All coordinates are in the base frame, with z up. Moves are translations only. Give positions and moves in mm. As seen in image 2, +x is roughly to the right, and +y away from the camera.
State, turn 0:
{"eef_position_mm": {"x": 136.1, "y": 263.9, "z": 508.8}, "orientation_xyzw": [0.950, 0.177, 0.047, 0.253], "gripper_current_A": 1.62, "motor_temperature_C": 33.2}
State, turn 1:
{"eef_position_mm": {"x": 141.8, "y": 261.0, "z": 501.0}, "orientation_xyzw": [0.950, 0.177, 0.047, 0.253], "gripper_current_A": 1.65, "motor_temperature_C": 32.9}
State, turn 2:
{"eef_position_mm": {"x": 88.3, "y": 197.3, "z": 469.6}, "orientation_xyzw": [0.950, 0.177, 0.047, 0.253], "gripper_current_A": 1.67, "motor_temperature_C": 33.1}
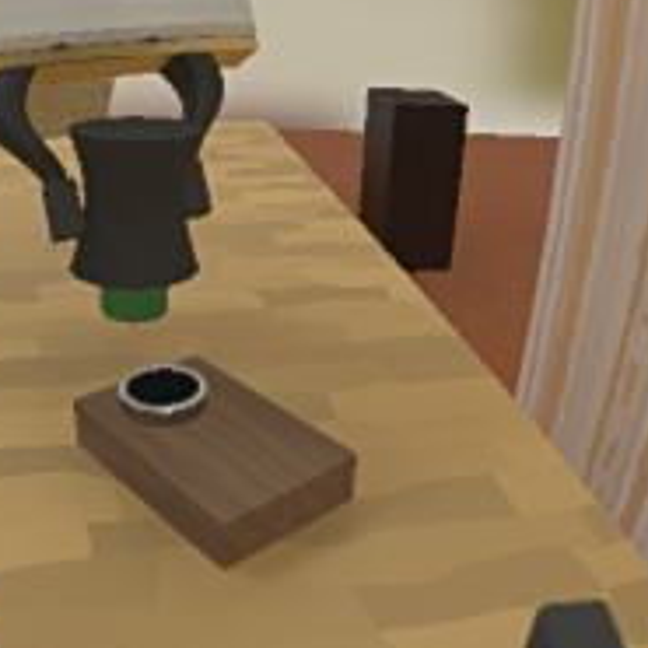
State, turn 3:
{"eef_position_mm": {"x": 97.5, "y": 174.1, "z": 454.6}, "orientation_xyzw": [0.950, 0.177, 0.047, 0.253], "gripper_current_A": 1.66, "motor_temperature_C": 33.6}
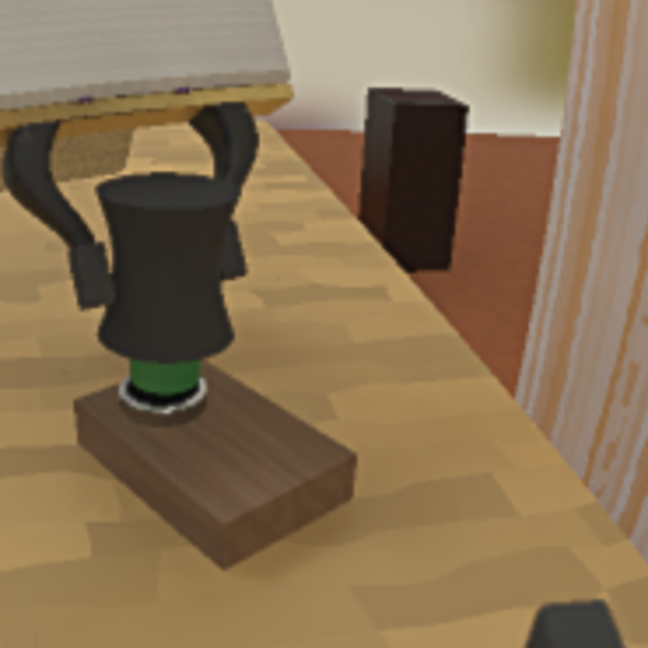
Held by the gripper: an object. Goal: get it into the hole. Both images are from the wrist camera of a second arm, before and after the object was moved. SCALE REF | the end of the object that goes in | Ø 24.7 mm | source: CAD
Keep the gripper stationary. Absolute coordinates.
{"x": 97.5, "y": 174.1, "z": 454.6}

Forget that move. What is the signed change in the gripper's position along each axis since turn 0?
{"x": -38.6, "y": -89.8, "z": -54.2}
